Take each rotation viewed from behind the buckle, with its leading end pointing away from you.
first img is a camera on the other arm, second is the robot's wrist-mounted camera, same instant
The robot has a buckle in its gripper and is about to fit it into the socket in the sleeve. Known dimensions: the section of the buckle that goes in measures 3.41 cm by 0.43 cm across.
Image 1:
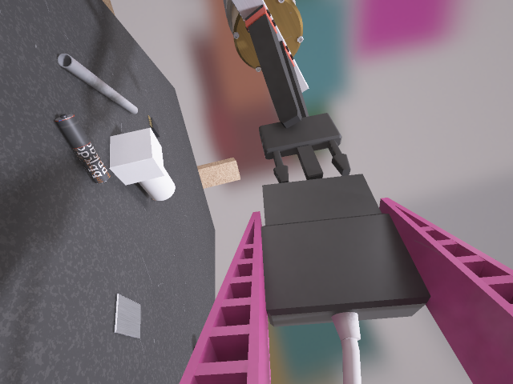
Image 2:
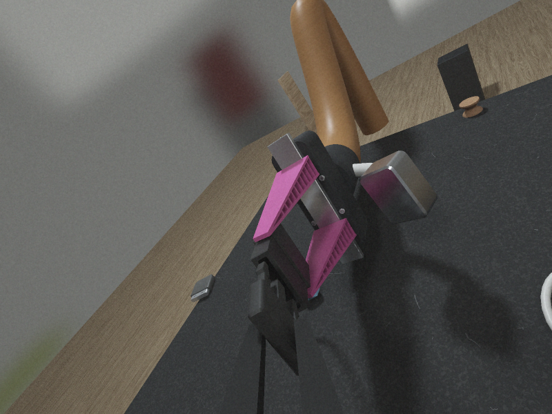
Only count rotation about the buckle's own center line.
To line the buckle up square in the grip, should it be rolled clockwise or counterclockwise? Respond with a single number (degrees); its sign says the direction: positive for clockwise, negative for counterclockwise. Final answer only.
26
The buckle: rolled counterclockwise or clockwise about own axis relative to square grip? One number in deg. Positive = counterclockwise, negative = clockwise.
26
